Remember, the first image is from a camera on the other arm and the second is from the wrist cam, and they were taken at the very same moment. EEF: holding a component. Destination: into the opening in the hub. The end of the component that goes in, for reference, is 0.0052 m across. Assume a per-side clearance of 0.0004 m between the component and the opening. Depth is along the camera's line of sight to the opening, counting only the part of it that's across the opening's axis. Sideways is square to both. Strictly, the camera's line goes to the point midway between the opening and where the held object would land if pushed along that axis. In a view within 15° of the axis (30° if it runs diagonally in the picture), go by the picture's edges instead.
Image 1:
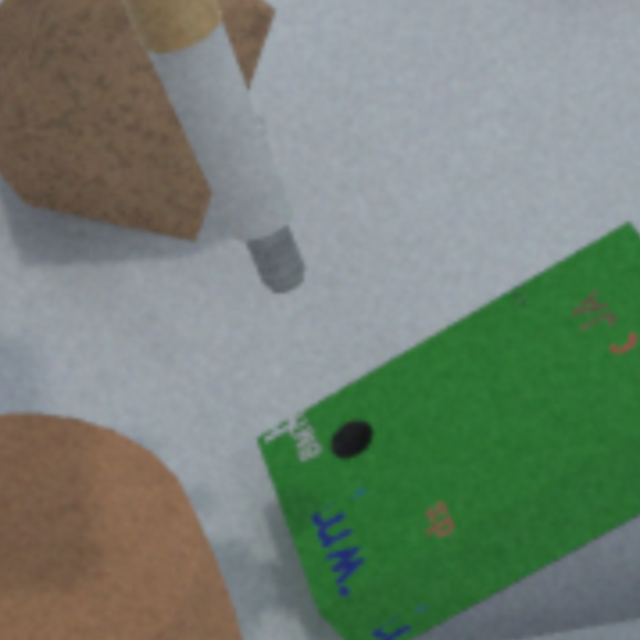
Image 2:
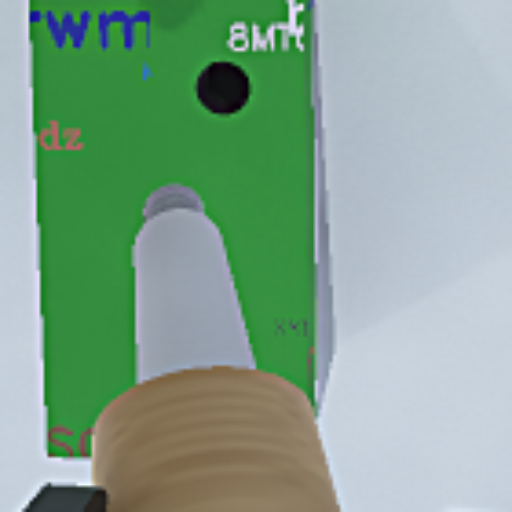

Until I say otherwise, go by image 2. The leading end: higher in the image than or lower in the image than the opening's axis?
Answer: lower
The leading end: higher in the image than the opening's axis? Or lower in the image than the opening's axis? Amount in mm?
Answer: lower, 5.3 mm
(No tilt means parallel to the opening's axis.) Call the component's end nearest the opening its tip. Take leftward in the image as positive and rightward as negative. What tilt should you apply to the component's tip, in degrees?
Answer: -13.7°
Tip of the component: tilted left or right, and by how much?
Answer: Left by 13.7°
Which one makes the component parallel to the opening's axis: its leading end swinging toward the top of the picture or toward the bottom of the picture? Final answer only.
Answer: down
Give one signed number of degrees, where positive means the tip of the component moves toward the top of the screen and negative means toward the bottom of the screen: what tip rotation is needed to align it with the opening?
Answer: -10.5
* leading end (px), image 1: (287, 284)
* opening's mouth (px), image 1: (351, 439)
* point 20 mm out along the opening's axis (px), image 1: (275, 340)
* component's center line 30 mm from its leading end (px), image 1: (189, 49)
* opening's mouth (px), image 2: (223, 88)
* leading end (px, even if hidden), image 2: (172, 204)
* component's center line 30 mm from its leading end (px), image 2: (200, 405)
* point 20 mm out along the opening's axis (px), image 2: (191, 128)
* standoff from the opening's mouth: 26.9 mm
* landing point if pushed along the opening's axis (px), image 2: (217, 136)
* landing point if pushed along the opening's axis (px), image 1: (390, 421)
